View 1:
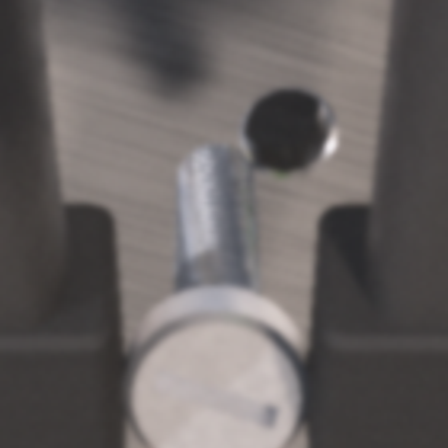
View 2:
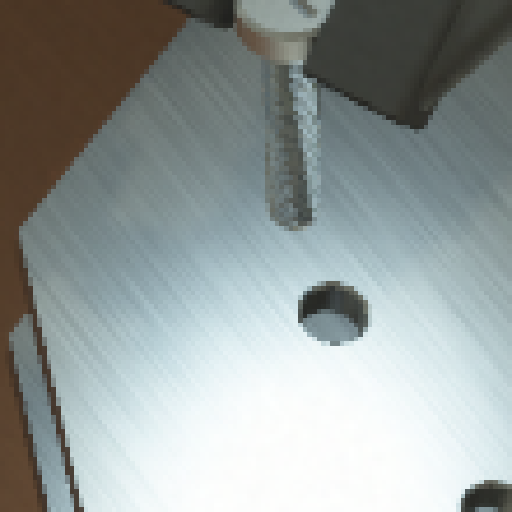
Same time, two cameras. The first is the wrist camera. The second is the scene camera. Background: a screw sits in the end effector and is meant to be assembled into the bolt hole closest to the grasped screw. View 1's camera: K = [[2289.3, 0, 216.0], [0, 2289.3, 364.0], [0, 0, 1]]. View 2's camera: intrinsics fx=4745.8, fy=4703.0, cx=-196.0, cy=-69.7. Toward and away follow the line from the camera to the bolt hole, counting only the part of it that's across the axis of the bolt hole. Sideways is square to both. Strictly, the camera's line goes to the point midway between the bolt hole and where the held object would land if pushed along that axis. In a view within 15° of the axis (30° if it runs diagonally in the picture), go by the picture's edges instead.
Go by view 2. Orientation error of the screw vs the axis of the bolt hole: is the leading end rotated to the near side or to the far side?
near side
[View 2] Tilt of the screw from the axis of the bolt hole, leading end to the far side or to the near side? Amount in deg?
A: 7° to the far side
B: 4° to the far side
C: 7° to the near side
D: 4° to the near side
D
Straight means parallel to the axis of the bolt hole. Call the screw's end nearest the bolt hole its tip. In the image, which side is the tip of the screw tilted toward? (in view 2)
Right
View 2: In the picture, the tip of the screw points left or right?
right
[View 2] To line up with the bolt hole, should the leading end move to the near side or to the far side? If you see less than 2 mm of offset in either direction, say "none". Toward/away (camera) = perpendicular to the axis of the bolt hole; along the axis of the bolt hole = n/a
near side
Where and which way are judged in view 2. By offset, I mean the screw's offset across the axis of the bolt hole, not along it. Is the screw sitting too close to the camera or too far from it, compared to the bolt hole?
Too far
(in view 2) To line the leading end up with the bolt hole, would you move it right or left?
right
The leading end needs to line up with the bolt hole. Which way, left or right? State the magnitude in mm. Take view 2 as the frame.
right, 5 mm
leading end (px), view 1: (216, 178)
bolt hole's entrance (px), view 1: (288, 132)
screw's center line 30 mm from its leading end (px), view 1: (216, 395)
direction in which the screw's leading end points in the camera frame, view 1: [0.00, -0.44, 0.90]
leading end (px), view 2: (294, 209)
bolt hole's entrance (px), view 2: (333, 313)
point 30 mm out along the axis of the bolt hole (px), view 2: (369, 133)
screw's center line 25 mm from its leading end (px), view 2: (291, 33)
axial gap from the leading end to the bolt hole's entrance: 10 mm
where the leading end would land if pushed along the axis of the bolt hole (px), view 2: (283, 268)
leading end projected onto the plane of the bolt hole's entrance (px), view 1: (196, 121)
